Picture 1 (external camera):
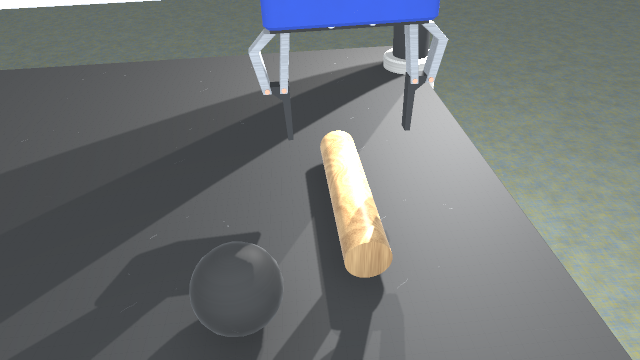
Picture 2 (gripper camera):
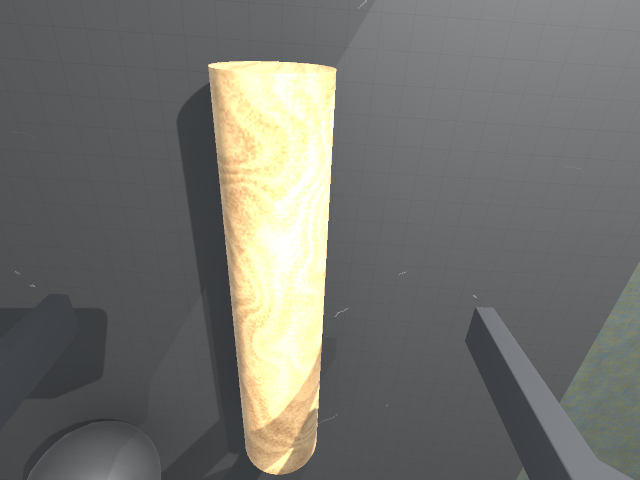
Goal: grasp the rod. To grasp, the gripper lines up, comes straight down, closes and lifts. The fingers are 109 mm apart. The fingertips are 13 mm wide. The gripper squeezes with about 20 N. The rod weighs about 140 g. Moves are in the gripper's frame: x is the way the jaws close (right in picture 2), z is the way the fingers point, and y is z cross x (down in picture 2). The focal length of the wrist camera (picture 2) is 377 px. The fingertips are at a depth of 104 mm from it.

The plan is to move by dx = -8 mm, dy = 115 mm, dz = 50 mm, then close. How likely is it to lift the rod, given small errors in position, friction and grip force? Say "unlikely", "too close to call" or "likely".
likely
